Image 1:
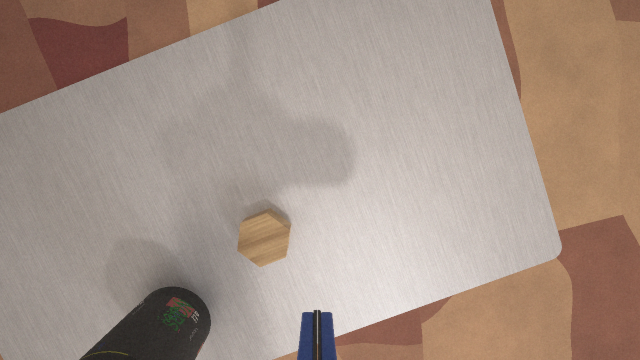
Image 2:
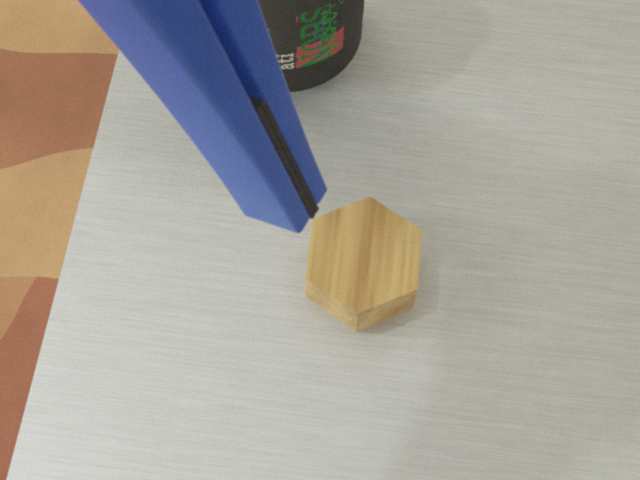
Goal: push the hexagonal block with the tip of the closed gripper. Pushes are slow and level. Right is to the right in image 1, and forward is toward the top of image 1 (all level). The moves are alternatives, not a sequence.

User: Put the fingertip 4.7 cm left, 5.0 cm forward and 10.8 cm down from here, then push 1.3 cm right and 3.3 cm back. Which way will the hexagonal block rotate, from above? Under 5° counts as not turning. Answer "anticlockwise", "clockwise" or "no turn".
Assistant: clockwise

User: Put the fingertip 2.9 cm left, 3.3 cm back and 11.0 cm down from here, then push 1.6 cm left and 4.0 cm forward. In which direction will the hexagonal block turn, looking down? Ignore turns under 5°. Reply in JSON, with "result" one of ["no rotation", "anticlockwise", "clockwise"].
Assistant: {"result": "clockwise"}
